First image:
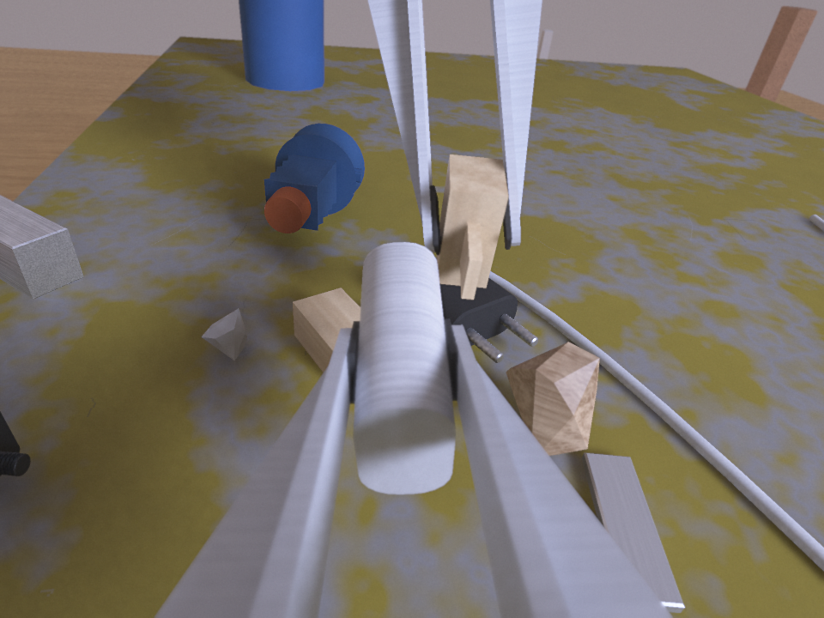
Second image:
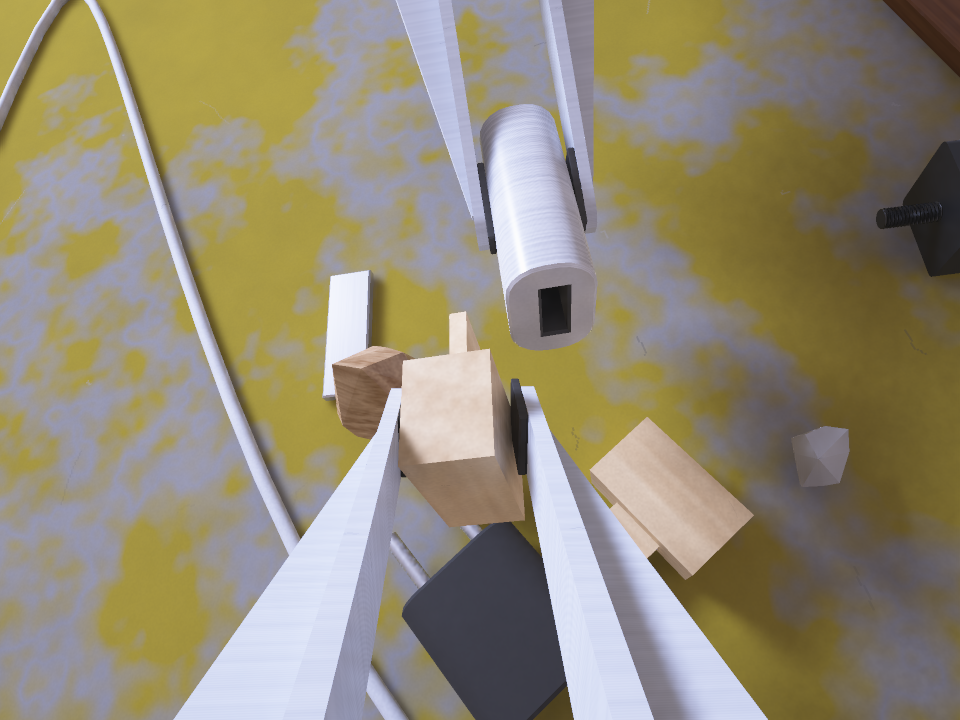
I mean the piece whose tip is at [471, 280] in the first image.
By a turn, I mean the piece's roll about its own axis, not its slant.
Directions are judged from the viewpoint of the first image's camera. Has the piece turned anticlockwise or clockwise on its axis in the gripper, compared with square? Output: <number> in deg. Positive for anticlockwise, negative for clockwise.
-13

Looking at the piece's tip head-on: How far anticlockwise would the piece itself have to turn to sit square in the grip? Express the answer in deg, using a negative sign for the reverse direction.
13

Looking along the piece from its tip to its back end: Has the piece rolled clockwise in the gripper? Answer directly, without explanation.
yes

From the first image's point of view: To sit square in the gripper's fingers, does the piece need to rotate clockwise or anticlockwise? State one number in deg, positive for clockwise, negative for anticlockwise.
-13
